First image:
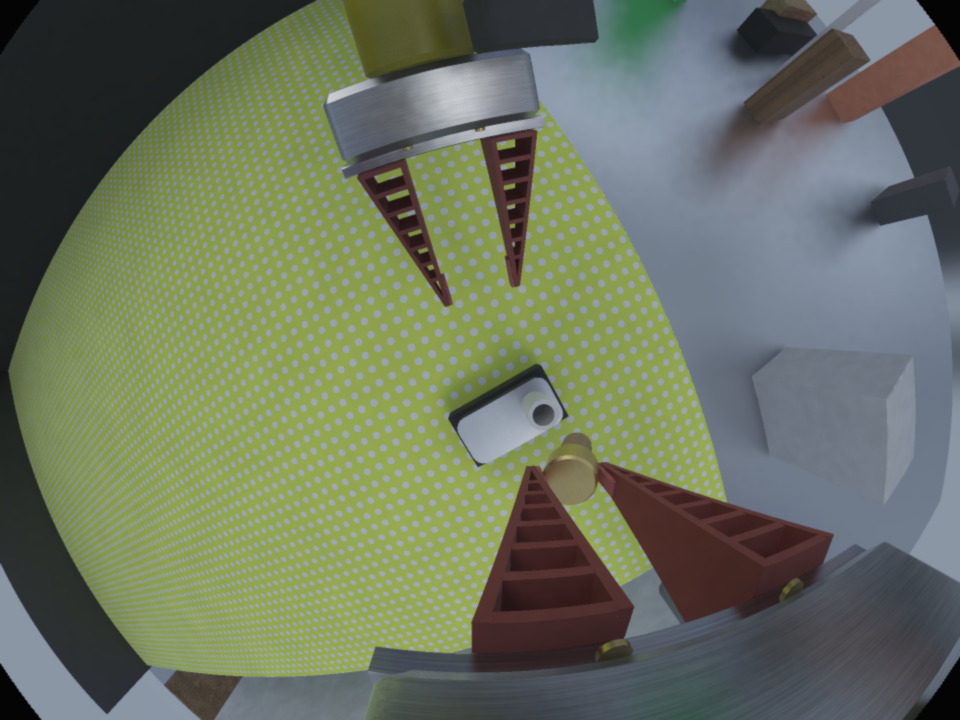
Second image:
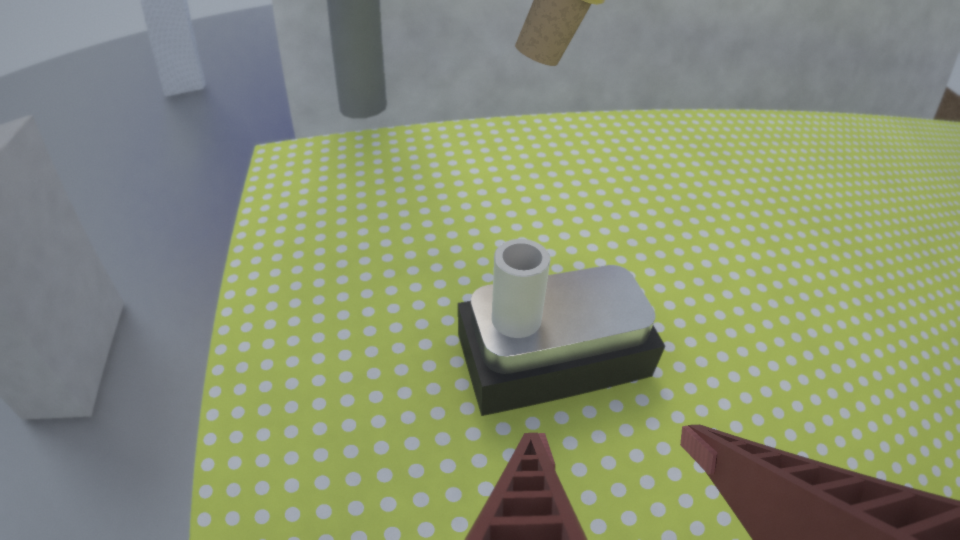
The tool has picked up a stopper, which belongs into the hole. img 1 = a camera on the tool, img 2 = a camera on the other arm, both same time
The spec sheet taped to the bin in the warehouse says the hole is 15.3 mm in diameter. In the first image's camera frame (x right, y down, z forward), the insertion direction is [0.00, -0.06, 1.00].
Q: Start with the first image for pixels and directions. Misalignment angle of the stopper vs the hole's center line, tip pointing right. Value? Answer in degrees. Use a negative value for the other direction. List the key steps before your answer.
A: Tip at (576, 446)
30 mm back along its center line: (570, 476)
If it were straight, that would be at (598, 470)
The difference has a component of 25.8 px left
At about 2.57 px/mm, that's 25.8 / 2.57 = 10.0 mm
Its tail end leans asin(10.0 / 30) = 19° that way, so its tip points right
=> +19

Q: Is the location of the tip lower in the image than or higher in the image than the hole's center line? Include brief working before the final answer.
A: Tip at (576, 446), hole at (543, 415)
Gap along the axis ≈ 81.6 mm
Pushed straight in, it lands at (543, 409)
Its miss has a component of 5.2 px up in the image
Scale that way ≈ 1.46 px/mm
Offset = 5.2 / 1.46 = 3.6 mm
=> higher

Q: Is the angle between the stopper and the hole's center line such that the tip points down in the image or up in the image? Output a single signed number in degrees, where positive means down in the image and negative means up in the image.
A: -5
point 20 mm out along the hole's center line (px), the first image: (549, 422)
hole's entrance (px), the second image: (522, 256)
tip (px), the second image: (536, 54)
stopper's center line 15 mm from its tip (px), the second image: (558, 9)
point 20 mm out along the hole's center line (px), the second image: (526, 214)
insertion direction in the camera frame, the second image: [-0.01, 0.73, 0.69]
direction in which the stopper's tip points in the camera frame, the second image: [-0.36, 0.67, 0.64]
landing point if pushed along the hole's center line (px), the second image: (520, 262)
